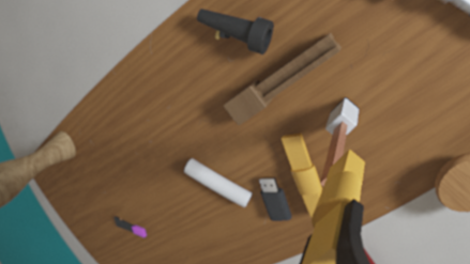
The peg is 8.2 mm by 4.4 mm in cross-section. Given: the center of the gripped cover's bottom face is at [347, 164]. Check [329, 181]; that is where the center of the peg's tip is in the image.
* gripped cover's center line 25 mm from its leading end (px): [340, 190]
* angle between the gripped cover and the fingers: 0°
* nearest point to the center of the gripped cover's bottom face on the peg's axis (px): [329, 182]
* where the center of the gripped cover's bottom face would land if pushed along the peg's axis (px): [347, 164]
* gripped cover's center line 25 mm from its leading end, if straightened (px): [343, 196]
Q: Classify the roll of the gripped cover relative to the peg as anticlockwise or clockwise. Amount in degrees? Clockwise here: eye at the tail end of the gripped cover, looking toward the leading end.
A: 0°
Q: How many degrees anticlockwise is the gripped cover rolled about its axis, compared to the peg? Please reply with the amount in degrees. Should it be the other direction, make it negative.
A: 0
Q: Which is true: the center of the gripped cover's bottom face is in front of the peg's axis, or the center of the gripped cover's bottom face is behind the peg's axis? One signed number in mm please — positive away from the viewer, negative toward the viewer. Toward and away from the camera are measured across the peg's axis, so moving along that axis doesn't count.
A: -11.3
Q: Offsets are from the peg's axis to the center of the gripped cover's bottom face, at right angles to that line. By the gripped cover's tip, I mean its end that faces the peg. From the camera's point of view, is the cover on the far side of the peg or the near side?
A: The near side
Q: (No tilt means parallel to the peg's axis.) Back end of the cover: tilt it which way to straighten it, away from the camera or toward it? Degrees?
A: Away from the camera, 6°
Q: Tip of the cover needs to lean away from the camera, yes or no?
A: No
